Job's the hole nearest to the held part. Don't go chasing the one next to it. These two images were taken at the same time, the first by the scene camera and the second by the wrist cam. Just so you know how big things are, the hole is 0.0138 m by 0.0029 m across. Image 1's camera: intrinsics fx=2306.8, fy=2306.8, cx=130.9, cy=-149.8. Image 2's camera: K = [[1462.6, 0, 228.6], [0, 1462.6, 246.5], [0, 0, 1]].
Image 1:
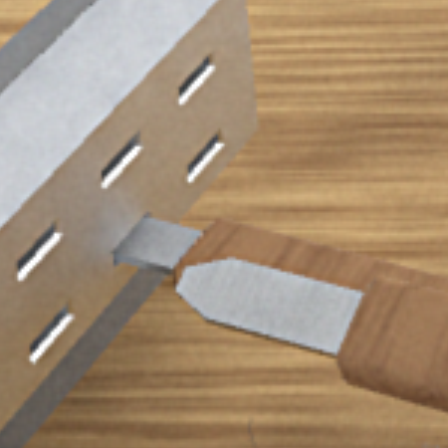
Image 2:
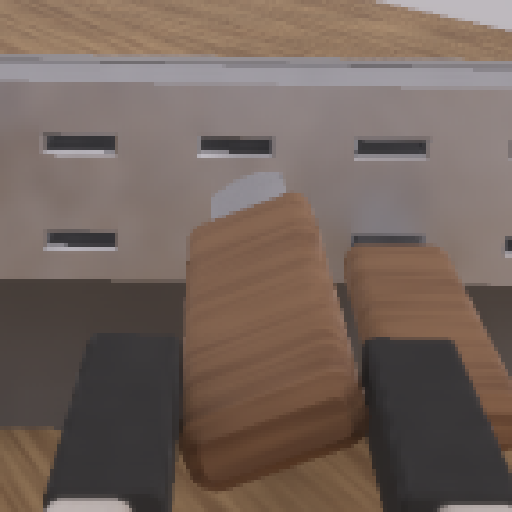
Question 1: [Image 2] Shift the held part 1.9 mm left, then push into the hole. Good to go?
No. Roll the held part 21° clockwise, as seen from its rear end. Then make that move, and push it straight in.

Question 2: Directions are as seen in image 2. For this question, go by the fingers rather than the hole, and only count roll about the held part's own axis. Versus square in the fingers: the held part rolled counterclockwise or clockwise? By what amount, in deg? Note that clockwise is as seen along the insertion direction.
counterclockwise, 21°

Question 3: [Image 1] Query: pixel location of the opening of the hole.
(39, 248)

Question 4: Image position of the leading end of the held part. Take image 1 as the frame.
(181, 279)

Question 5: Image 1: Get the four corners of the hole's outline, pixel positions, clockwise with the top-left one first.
(57, 221), (59, 234), (20, 276), (18, 263)

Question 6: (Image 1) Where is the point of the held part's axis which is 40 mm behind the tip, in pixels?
(380, 334)

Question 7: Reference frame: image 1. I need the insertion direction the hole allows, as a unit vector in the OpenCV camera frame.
[-0.86, -0.15, 0.49]

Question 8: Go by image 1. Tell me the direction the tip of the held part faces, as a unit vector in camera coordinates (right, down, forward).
[-0.87, -0.15, 0.47]

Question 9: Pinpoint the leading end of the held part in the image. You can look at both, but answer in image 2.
(246, 179)

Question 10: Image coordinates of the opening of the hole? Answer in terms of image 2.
(235, 146)

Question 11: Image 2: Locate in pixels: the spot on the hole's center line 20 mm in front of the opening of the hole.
(235, 168)

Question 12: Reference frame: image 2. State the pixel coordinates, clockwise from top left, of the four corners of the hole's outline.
(201, 138), (270, 139), (270, 154), (201, 153)

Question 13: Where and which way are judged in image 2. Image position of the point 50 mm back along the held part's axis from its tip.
(255, 258)

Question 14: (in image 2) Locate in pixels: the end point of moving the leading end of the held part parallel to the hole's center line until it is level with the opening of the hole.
(245, 145)

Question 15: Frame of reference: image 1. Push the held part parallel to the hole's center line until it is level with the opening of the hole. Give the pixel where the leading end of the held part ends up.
(44, 241)
